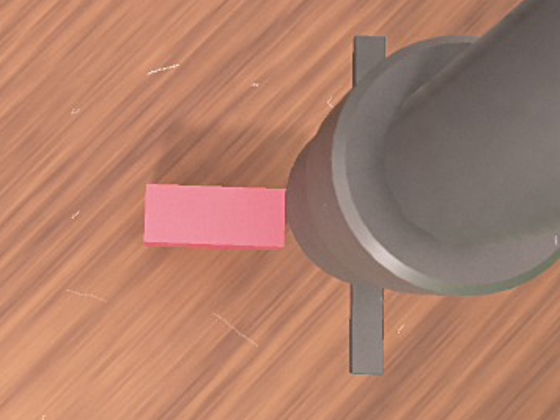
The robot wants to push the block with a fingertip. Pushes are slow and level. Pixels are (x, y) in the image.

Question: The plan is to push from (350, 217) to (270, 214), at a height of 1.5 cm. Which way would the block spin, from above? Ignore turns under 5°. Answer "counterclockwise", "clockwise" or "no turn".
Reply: no turn
